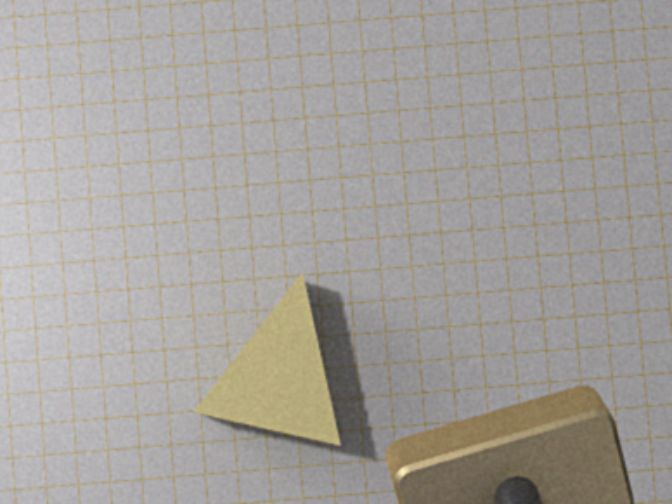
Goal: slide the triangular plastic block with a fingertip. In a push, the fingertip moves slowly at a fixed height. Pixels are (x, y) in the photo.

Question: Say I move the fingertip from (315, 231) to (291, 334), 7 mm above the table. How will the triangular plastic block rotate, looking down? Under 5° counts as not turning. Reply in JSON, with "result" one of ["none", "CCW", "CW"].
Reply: {"result": "none"}

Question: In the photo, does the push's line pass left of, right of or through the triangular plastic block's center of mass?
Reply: Through it

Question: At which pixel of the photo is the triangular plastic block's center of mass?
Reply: (280, 378)

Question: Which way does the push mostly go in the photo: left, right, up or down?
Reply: down
